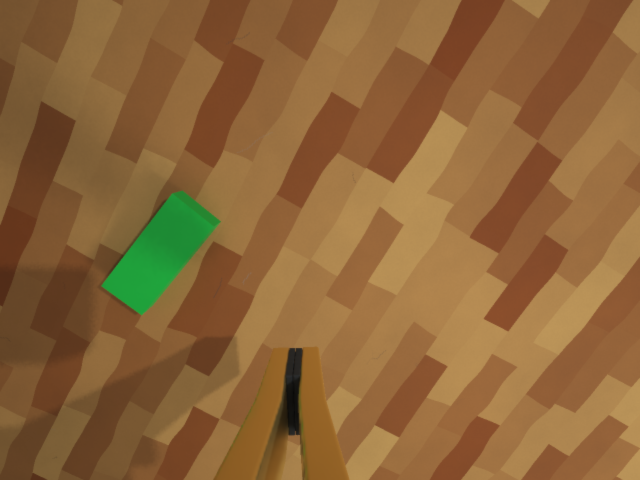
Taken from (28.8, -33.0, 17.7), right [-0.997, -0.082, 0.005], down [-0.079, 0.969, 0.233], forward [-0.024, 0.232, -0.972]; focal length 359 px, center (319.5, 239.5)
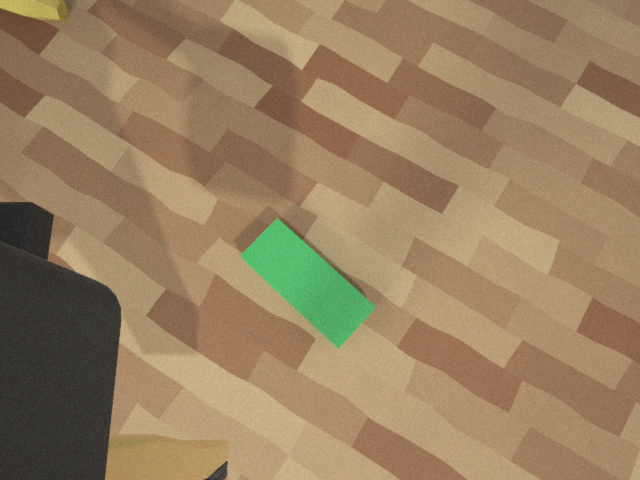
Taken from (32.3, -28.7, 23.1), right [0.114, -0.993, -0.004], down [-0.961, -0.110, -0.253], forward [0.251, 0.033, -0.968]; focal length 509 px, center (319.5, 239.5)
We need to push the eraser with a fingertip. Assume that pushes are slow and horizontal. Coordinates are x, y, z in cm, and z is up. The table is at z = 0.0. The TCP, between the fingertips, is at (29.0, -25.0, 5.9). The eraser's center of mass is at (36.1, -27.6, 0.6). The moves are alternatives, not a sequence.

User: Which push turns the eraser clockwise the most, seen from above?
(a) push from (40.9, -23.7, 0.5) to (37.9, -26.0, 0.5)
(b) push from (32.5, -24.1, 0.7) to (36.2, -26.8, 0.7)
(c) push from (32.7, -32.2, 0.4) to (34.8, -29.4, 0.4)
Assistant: (b)

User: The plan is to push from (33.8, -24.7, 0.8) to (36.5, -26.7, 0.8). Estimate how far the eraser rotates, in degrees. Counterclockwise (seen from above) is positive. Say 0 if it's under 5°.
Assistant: -36

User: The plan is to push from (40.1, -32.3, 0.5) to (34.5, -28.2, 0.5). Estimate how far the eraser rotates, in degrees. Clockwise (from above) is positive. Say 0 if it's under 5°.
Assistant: 51

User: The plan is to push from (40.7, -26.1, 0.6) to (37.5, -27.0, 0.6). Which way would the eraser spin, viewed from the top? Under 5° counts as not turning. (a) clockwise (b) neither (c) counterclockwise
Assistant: c

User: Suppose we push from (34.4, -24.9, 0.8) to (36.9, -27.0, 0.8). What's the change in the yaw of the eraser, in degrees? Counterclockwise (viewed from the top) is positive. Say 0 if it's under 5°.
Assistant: -43

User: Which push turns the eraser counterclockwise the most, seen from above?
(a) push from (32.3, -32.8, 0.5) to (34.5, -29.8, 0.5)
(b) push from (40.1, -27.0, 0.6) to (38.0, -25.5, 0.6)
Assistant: (b)

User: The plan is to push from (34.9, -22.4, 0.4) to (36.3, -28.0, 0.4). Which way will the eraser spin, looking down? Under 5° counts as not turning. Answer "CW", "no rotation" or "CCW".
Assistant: CW

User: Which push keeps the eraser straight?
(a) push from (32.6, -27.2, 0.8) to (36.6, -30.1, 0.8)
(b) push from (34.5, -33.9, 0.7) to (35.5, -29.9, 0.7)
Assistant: (b)
